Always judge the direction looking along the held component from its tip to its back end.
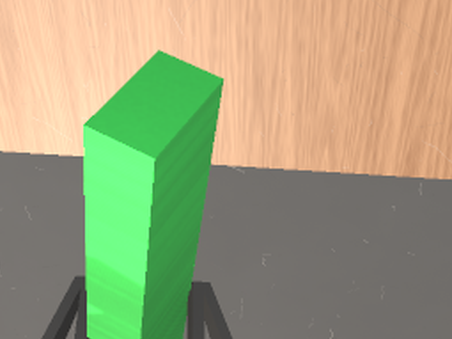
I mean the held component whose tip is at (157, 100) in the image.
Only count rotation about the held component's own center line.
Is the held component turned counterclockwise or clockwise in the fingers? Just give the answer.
Clockwise
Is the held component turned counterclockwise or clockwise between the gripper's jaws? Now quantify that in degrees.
29 deg clockwise
